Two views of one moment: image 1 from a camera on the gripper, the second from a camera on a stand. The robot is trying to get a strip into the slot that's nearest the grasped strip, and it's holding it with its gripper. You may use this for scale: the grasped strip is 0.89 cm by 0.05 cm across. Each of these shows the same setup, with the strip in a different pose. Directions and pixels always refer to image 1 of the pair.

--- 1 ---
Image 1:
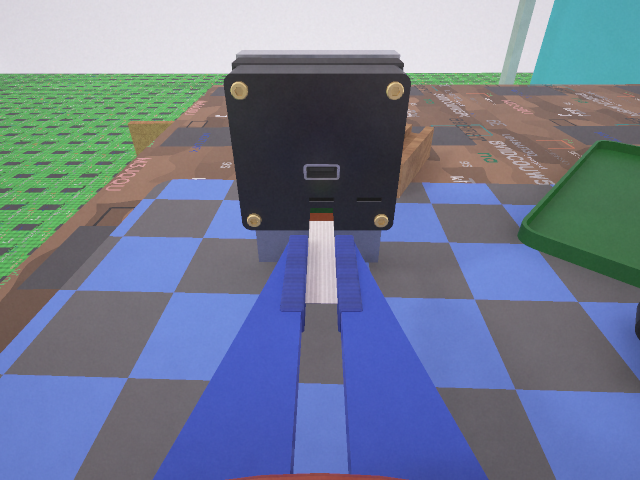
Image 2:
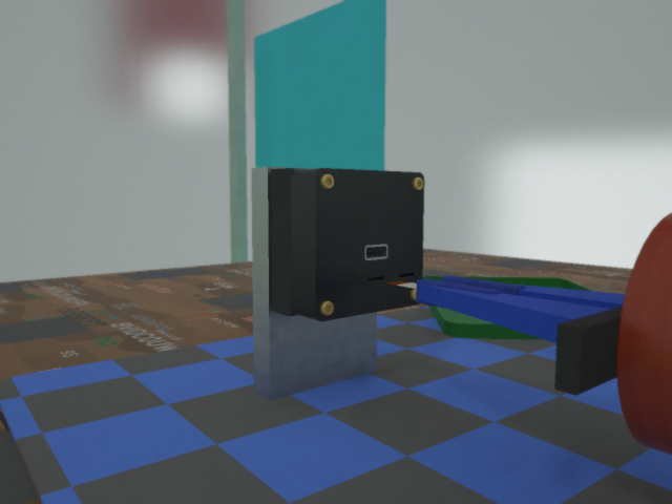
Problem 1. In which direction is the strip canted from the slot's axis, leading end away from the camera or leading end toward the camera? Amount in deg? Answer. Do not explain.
0.0 degrees

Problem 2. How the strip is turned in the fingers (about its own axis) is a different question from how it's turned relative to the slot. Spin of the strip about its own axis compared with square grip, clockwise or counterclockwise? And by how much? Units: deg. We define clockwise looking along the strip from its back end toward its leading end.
0.0 degrees

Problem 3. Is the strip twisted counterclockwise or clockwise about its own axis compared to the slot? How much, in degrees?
0.0 degrees

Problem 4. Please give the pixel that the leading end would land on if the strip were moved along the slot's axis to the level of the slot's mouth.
(321, 199)

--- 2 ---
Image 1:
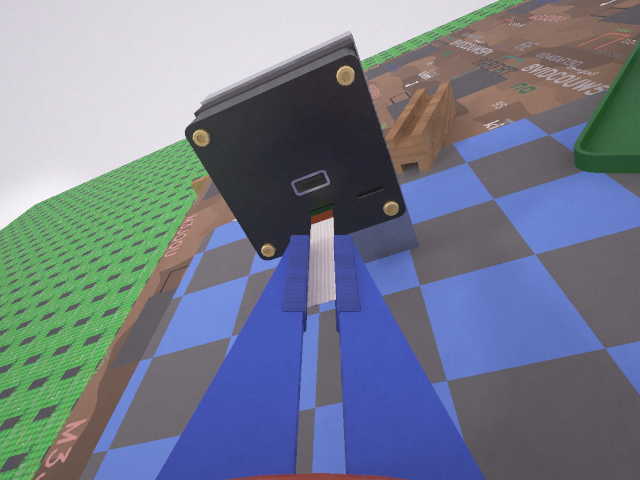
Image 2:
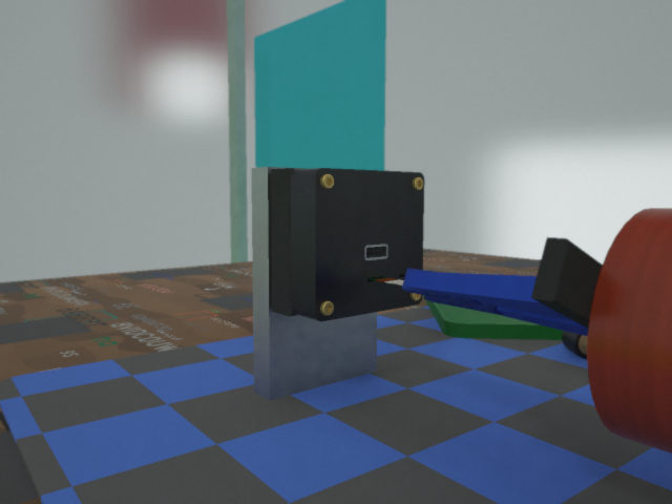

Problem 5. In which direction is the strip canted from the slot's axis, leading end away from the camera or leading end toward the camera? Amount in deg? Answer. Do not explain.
Away, 0.1 degrees

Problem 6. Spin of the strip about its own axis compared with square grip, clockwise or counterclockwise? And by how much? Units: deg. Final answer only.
Counterclockwise, 22.2 degrees

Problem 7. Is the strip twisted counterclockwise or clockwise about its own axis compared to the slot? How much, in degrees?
0.0 degrees

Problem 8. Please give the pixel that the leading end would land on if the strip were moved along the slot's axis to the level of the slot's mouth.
(322, 208)

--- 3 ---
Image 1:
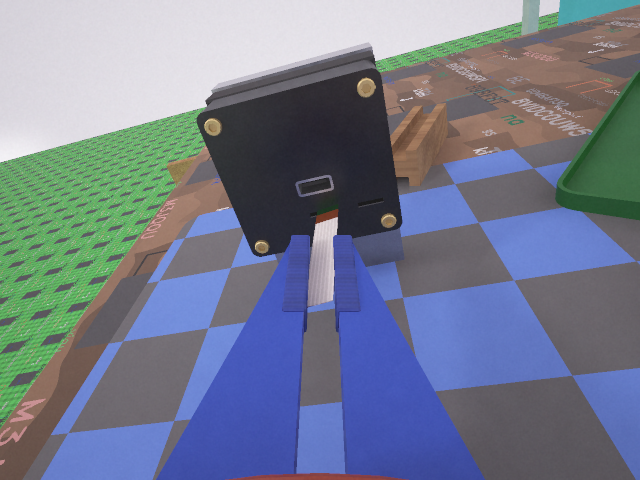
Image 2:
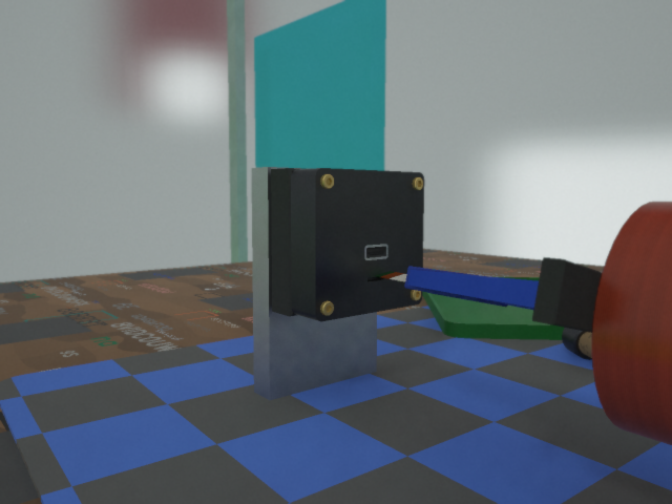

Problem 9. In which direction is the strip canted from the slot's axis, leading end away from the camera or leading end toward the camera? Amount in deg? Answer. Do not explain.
Toward, 0.8 degrees

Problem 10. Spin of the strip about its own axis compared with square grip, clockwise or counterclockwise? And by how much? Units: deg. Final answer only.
Counterclockwise, 23.0 degrees

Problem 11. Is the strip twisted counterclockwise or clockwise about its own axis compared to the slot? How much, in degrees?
Counterclockwise, 9.0 degrees

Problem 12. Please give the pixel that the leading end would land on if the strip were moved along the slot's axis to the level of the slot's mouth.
(327, 206)

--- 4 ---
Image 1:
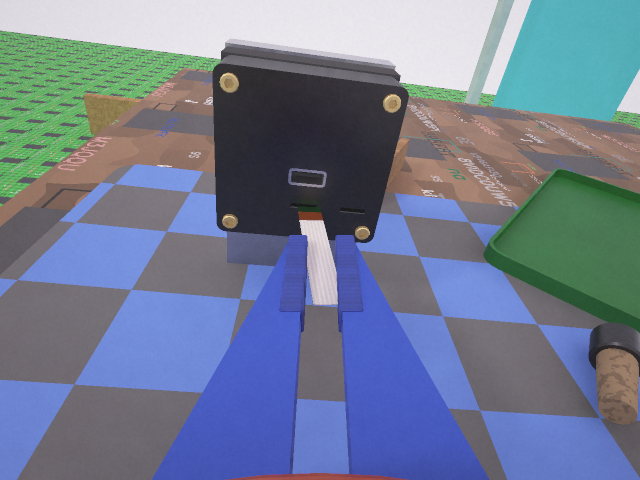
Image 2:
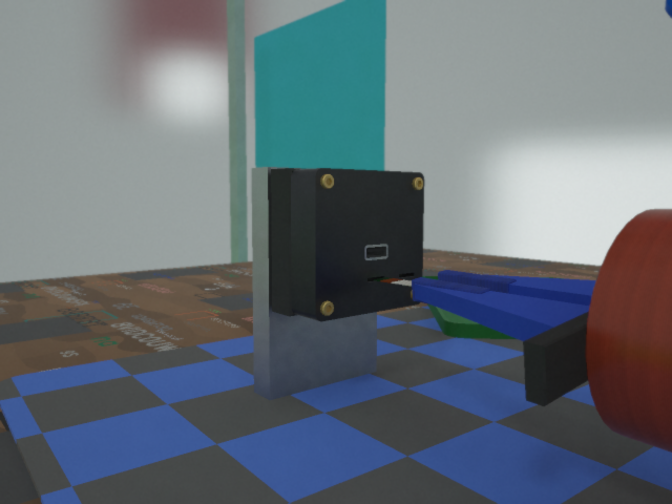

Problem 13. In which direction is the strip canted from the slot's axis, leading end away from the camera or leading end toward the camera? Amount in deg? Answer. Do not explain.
Toward, 1.0 degrees

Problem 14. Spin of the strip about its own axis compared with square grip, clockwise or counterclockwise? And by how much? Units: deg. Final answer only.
Clockwise, 6.6 degrees

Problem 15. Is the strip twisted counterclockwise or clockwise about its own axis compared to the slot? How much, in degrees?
Counterclockwise, 0.9 degrees

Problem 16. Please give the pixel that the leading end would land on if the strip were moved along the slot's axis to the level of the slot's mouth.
(308, 206)
